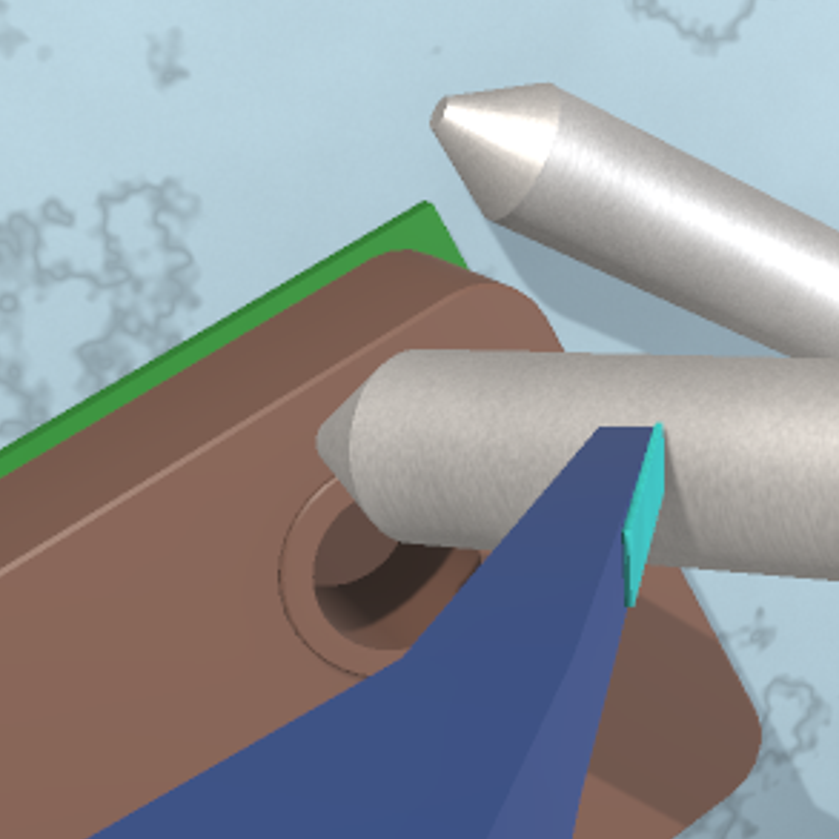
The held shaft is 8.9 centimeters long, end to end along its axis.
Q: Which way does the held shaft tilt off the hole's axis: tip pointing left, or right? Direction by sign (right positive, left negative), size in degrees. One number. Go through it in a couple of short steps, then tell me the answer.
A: Tip at [332, 441]
50 mm back along its center line: [670, 460]
If it were straight, that would be at [472, 546]
The difference has a component of 228.0 px right
At about 8.94 px/mm, that's 228.0 / 8.94 = 25.5 mm
Its tail end leans asin(25.5 / 50) = 31° that way, so its tip points left
Answer: -31

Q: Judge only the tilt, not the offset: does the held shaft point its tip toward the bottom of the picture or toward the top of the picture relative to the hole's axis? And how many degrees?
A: 4° down

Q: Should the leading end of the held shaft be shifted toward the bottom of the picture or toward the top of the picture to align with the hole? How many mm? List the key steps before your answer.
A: Tip at [332, 441], hole at [398, 568]
Gap along the axis ≈ 21.5 mm
Pushed straight in, it lands at [286, 407]
Its miss has a component of 175.6 px toward the top of the picture
Scale that way ≈ 7.1 px/mm
Offset = 175.6 / 7.1 = 24.7 mm
Answer: 24.7 mm down
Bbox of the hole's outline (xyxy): [313, 485, 480, 650]
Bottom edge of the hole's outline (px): [404, 648]
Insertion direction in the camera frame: [-0.51, -0.22, 0.83]
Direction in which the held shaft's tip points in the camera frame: [-0.88, -0.05, 0.48]
